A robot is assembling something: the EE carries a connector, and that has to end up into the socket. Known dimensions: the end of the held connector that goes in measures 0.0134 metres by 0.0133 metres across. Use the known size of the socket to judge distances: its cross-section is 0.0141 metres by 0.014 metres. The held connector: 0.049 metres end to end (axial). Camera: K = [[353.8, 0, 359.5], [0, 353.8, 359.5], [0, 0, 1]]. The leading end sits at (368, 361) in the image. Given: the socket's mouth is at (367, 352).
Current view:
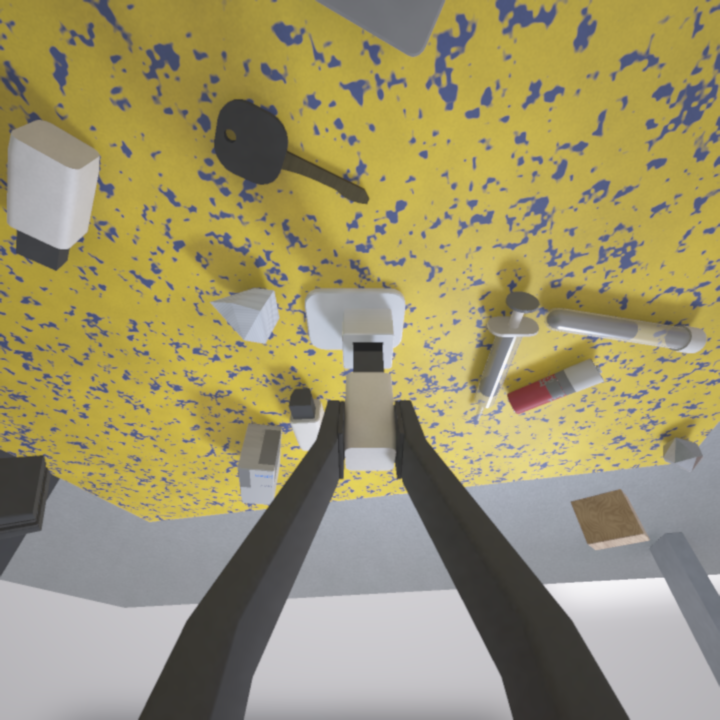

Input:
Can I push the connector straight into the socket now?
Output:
Yes. It's lined up and straight, so push it straight in.
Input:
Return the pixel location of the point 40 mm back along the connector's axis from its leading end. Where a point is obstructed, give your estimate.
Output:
(369, 437)
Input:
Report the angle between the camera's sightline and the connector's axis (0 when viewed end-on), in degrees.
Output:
47.1°
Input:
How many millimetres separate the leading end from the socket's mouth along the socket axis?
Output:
5.7 mm
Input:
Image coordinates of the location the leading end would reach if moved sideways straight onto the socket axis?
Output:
(368, 361)
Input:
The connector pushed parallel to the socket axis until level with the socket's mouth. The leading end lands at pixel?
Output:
(367, 352)
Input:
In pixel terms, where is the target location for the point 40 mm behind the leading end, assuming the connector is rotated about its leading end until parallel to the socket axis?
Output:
(369, 437)
